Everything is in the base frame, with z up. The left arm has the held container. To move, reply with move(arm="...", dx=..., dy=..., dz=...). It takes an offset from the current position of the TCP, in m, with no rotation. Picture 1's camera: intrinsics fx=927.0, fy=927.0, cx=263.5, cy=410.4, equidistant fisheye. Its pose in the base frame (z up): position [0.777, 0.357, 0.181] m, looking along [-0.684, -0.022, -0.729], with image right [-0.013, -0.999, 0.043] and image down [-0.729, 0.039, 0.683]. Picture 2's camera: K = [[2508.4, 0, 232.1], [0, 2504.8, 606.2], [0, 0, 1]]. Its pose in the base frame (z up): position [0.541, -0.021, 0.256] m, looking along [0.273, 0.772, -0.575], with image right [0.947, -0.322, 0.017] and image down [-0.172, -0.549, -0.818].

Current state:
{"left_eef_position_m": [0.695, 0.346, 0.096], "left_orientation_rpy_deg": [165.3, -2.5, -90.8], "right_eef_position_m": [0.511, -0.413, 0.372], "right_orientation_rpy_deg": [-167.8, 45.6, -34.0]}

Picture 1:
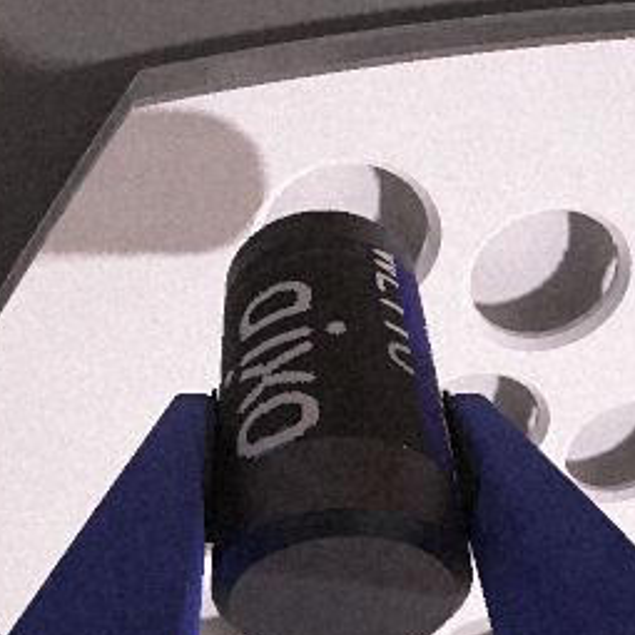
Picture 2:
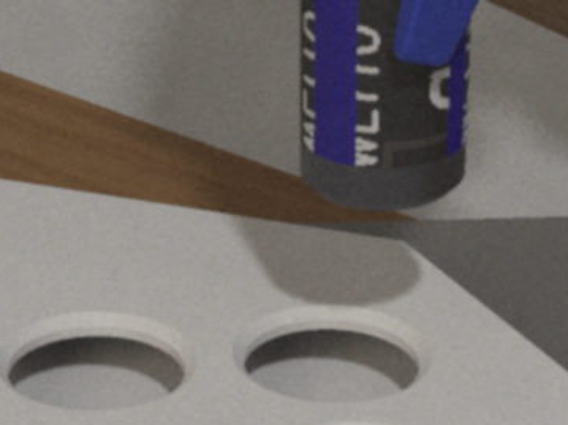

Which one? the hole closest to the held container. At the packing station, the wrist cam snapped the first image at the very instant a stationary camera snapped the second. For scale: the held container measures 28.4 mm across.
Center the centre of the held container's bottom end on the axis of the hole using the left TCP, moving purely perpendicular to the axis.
move(arm="left", dx=-0.011, dy=-0.008, dz=0.000)
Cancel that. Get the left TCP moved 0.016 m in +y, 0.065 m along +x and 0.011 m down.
move(arm="left", dx=0.065, dy=0.016, dz=-0.011)
